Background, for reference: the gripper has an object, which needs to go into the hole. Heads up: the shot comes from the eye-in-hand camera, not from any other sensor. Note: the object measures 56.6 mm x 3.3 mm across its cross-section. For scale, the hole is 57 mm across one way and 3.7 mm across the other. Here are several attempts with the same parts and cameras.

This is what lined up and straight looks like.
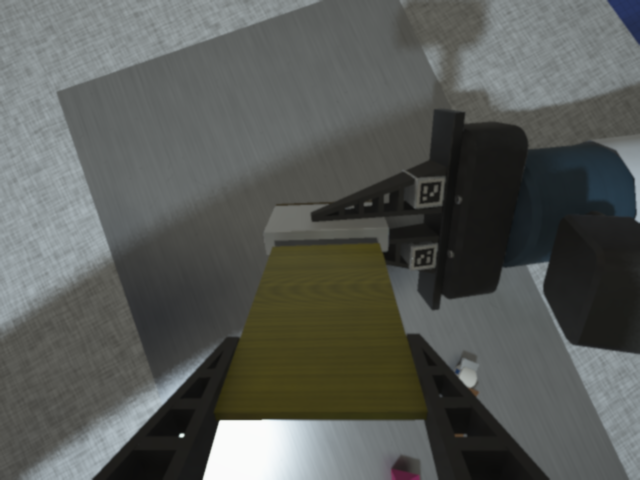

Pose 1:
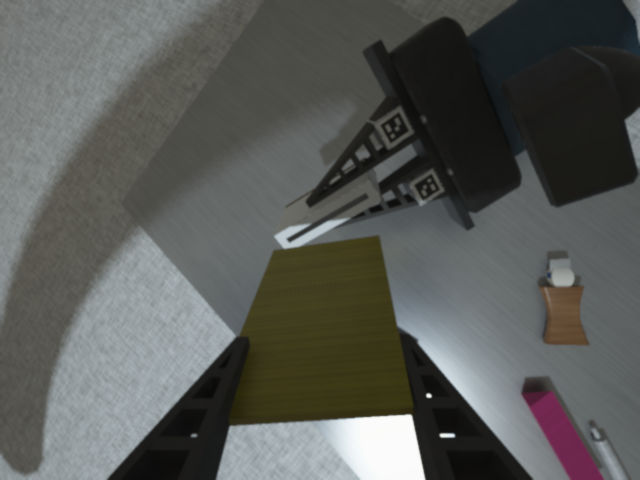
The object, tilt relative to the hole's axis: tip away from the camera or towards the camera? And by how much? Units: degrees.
3.0 deg away

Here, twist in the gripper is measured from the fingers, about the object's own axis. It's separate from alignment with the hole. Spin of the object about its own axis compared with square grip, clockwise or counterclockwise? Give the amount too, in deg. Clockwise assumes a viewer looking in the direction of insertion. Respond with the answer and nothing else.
8.1 deg counterclockwise

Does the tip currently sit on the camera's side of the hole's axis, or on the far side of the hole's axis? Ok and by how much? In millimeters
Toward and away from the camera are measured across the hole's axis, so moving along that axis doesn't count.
2 mm to the far side

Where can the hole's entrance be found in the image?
(325, 219)

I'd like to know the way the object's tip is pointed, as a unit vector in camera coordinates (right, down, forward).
[0.07, -0.46, 0.89]

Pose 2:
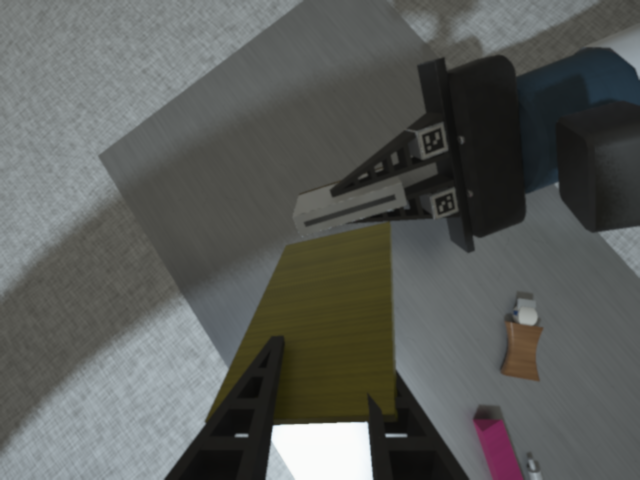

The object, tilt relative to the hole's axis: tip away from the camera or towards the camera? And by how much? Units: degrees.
5.3 deg towards

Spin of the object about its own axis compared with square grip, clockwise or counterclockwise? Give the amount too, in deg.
16.9 deg counterclockwise

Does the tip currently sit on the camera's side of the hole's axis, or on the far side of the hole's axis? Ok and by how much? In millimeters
1 mm to the far side

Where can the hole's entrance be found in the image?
(348, 211)

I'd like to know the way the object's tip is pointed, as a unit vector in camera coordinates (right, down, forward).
[0.16, -0.53, 0.83]

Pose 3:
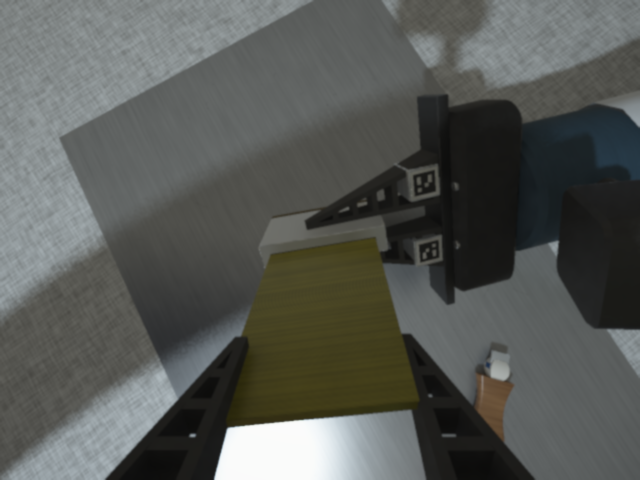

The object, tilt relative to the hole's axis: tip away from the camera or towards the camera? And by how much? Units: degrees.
0.0 deg

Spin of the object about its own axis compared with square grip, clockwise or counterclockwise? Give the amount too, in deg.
8.4 deg counterclockwise

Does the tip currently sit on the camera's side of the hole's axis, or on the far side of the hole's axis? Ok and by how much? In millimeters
0 mm

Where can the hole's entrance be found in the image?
(322, 248)

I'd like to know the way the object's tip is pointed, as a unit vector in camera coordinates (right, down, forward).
[0.04, -0.43, 0.90]

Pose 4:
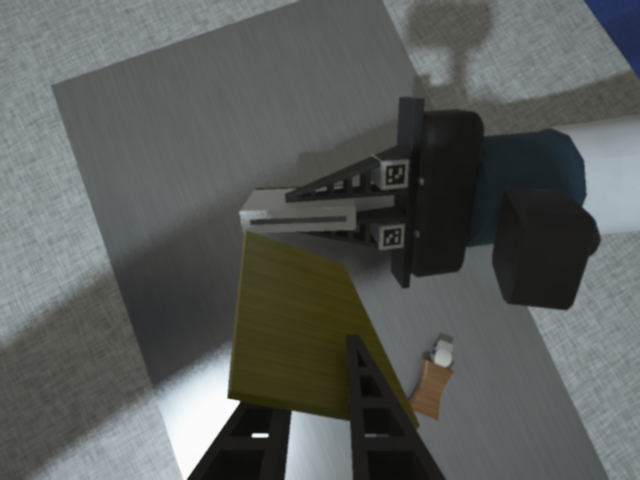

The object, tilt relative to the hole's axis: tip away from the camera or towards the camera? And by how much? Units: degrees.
3.9 deg away

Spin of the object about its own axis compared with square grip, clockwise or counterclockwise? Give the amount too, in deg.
28.6 deg clockwise

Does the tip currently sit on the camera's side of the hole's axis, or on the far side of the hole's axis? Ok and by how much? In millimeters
6 mm to the far side

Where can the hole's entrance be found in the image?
(297, 220)

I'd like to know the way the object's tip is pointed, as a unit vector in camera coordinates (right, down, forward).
[-0.16, -0.42, 0.89]

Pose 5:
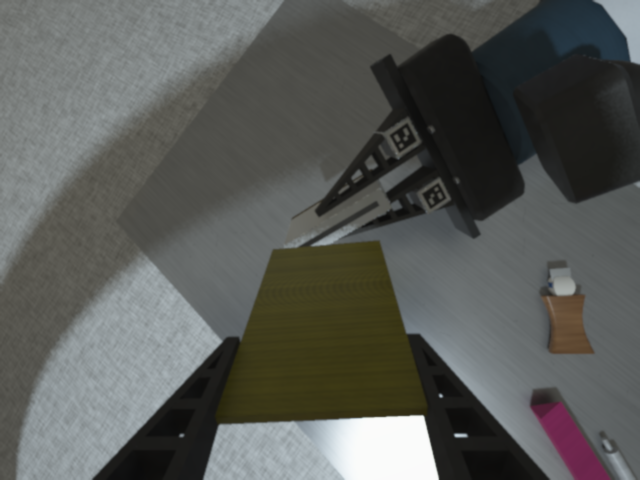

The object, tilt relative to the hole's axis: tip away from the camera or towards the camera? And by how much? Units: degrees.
0.0 deg

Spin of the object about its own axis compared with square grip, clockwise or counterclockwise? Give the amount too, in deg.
3.4 deg counterclockwise

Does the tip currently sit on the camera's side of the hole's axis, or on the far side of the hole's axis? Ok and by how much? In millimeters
0 mm

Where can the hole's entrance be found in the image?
(336, 227)

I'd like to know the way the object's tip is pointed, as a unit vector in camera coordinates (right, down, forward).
[0.03, -0.44, 0.90]

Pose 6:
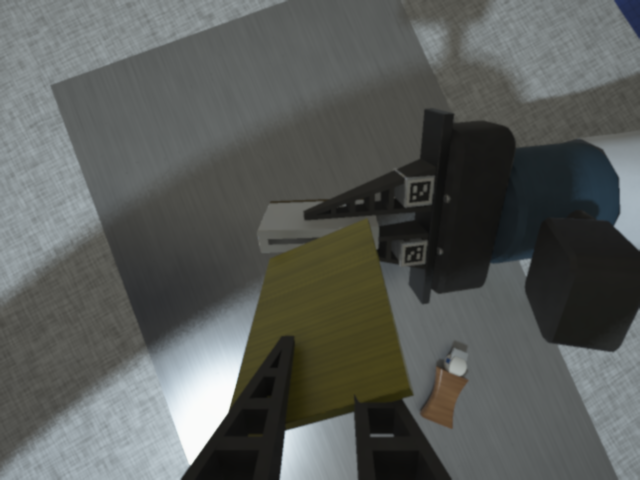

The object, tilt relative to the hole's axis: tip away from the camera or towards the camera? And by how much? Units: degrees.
0.7 deg towards

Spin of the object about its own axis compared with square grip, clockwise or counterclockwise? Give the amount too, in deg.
22.7 deg counterclockwise

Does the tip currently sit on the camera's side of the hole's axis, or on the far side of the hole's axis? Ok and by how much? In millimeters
6 mm to the camera's side

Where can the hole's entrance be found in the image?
(318, 240)

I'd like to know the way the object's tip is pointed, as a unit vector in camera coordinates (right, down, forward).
[0.02, -0.49, 0.87]

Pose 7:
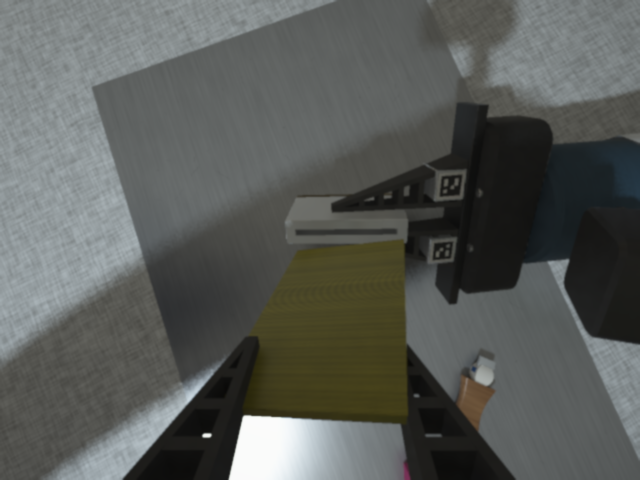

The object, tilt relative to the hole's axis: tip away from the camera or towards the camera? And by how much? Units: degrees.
0.4 deg towards

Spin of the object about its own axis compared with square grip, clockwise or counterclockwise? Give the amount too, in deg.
9.9 deg counterclockwise

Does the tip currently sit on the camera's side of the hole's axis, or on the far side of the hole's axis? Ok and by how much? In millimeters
2 mm to the far side

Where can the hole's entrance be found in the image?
(345, 232)

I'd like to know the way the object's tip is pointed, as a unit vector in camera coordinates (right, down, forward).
[0.21, -0.44, 0.87]
